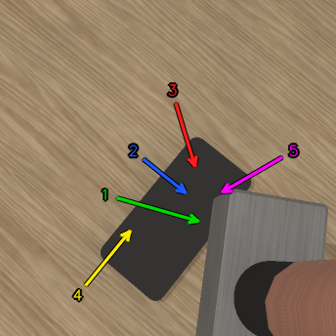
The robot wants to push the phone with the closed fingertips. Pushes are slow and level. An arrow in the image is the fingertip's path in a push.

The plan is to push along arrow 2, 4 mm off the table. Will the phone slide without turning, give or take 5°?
No
